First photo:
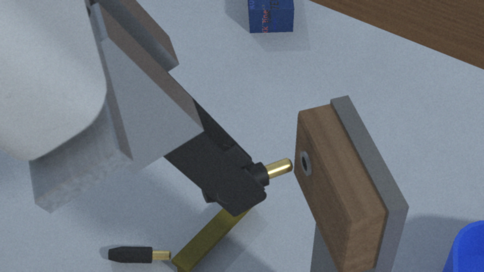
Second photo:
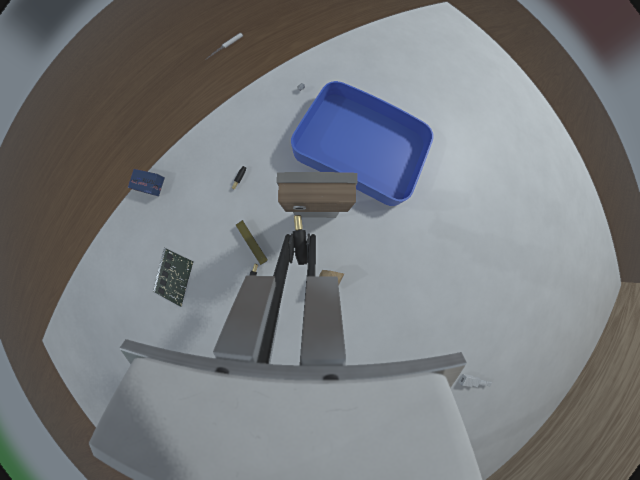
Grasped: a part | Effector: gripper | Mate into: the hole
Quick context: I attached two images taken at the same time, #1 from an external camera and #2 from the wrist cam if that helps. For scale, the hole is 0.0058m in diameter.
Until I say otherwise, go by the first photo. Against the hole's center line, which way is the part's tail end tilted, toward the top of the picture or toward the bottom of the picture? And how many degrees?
6° down
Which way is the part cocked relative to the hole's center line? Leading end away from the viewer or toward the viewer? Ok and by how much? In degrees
3° away
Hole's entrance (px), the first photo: (304, 163)
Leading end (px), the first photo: (290, 163)
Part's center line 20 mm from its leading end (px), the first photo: (242, 181)
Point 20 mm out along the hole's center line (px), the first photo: (254, 176)
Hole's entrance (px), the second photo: (299, 208)
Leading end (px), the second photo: (297, 215)
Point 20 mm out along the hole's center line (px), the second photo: (299, 236)
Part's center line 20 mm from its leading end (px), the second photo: (300, 243)
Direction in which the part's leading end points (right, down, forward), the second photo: [-0.11, -0.99, 0.03]
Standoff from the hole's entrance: 5 mm
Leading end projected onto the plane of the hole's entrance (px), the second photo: (297, 208)
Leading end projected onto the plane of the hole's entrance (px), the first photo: (303, 160)
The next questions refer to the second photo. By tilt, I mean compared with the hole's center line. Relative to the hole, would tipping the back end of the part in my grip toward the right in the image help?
No
